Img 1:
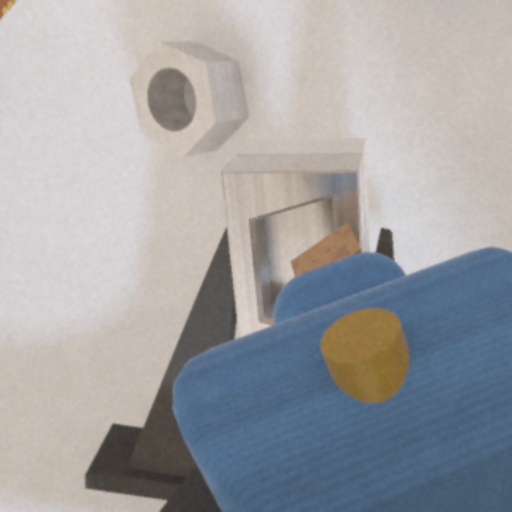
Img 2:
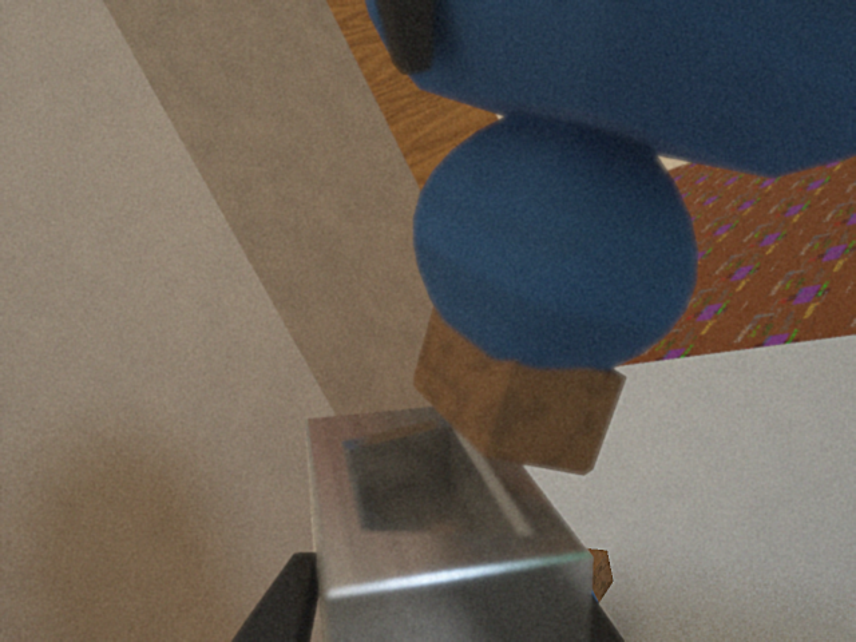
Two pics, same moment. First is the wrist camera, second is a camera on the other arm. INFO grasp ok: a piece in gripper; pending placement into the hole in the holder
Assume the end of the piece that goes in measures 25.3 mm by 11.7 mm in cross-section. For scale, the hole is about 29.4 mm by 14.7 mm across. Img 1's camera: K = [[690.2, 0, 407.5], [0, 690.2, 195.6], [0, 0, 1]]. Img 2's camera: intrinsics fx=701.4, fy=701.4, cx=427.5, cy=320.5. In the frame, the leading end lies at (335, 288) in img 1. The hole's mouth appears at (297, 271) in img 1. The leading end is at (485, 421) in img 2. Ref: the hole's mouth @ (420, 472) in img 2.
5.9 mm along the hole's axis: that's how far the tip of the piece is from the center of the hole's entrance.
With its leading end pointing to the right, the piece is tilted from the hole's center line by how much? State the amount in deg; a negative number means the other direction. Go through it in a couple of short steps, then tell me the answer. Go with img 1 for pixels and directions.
Leading end at (335, 288)
50 mm back along its center line: (412, 492)
If it were straight, that would be at (291, 490)
The difference has a component of 118.7 px to the right
At about 8.4 px/mm, that's 118.7 / 8.4 = 14.1 mm
Its tail end leans asin(14.1 / 50) = 16° that way, so its leading end points to the left
Answer: -16
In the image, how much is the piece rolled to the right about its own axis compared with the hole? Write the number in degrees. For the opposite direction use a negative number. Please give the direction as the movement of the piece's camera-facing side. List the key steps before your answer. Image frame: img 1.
Across its leading end, its midline runs from (306, 299) to (363, 278)
Matched to the hole, that would run from (305, 293) to (364, 284)
So it's rolled about 14° to the left
Answer: -14
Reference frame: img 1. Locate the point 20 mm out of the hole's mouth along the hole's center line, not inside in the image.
(278, 325)
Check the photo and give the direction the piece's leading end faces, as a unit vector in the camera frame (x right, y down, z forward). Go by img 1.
[-0.28, -0.37, 0.89]
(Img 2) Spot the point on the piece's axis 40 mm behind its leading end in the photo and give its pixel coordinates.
(595, 76)
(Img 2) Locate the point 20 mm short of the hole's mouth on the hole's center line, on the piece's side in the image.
(416, 308)
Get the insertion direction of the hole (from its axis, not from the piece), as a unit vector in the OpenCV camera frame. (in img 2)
[0.02, 0.97, 0.26]
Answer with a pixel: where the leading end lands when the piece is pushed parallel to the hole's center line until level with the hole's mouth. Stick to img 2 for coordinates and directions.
(485, 467)
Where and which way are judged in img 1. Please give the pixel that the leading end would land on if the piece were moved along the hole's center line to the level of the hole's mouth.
(338, 274)
